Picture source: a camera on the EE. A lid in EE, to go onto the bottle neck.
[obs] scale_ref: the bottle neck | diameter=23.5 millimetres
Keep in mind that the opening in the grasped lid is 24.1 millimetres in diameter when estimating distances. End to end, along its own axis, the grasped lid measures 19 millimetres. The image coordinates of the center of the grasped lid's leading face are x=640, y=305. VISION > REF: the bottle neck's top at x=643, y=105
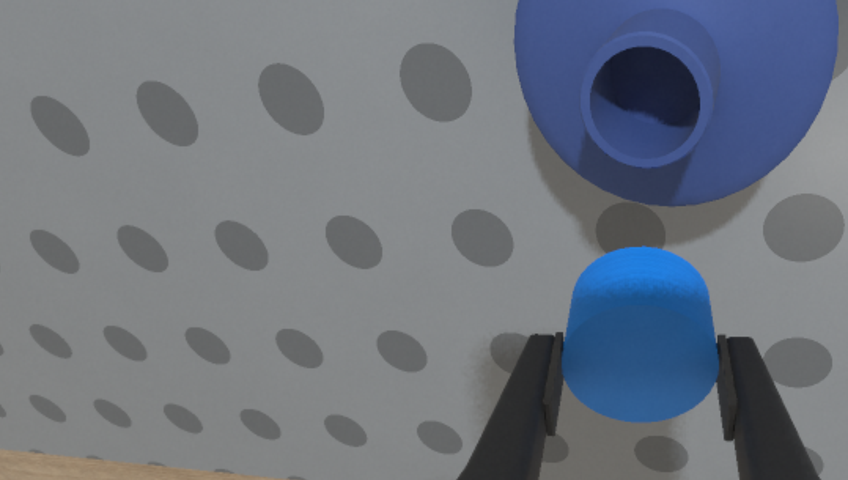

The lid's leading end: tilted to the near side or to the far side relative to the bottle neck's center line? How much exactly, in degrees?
far side, 3°
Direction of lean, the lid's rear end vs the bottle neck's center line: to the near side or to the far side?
near side
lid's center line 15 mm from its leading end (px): x=639, y=352
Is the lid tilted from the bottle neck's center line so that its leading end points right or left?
left
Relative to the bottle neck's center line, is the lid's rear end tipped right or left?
right
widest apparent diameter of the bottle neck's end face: 132 px
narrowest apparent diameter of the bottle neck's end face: 128 px
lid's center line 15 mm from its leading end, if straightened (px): x=626, y=351
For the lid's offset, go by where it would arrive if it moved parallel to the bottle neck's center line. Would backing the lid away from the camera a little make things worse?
Yes
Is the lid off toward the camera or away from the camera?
away from the camera
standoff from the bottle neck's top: 4 mm
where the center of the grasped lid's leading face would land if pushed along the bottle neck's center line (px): x=643, y=294
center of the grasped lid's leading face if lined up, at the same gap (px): x=639, y=113
